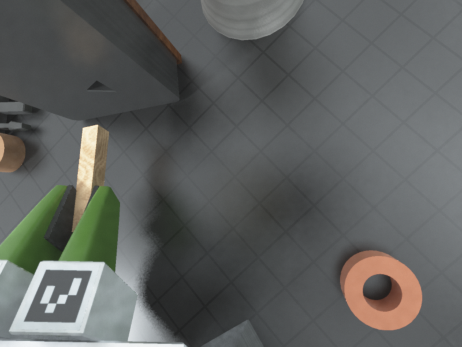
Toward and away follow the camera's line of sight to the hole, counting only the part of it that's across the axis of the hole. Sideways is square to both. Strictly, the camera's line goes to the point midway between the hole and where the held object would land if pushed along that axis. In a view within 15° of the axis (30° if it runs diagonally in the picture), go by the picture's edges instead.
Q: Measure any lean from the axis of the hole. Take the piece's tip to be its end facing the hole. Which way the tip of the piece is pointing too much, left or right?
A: It points too much to the right.

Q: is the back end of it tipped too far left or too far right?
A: left

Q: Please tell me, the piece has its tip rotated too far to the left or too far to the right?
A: Too far to the right.

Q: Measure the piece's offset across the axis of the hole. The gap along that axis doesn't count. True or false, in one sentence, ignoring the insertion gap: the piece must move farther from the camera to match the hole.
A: False, it must not move farther from the camera.

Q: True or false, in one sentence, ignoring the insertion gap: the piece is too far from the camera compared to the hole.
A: True, it is too far from the camera.

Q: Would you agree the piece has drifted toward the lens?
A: No

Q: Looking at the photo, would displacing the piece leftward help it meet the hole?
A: No
